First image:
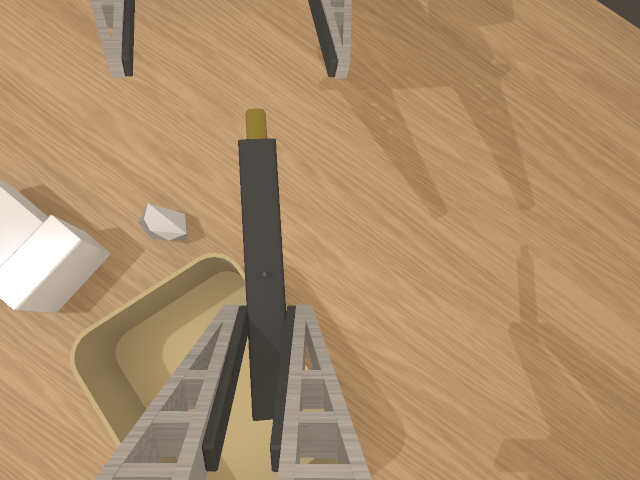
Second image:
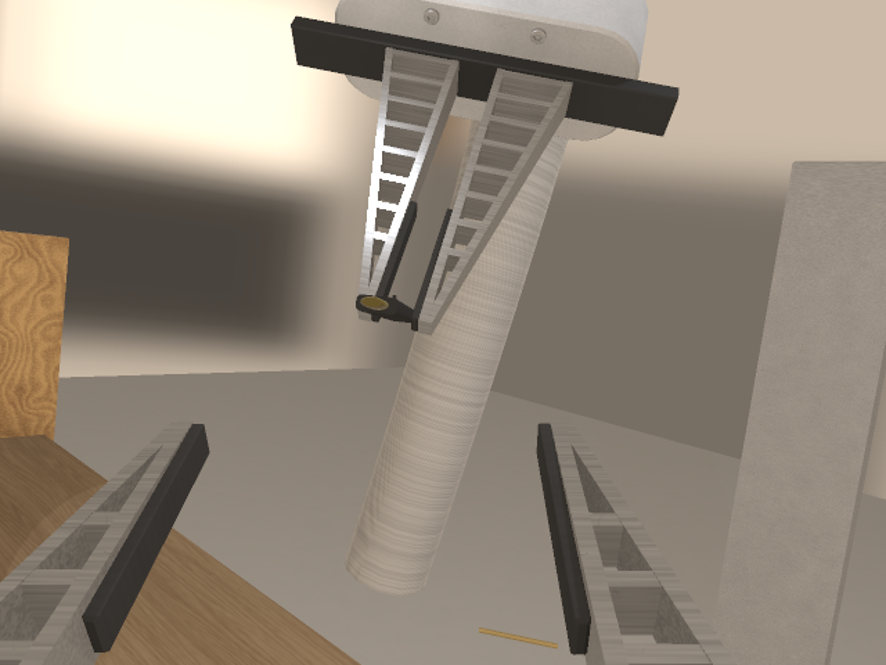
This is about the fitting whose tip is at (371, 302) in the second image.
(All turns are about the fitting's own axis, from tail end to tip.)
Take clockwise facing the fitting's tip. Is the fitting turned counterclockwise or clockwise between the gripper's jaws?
Counterclockwise

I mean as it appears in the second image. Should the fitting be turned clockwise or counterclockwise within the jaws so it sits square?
Clockwise

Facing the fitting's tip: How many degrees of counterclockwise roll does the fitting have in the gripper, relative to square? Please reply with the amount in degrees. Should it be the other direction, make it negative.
7
